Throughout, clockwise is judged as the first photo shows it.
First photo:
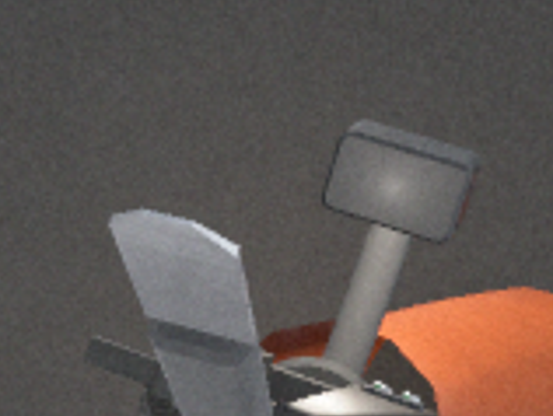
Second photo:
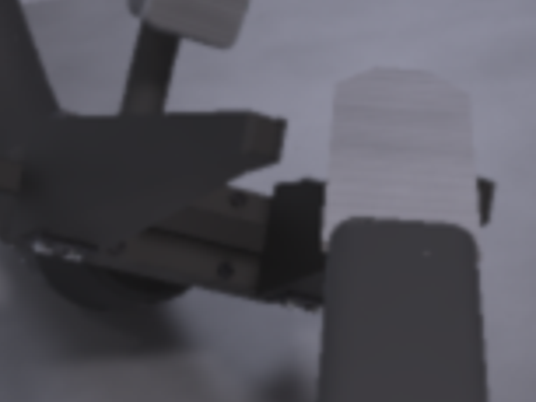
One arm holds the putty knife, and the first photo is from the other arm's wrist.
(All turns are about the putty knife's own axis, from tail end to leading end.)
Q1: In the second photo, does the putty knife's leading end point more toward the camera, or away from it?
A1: Away
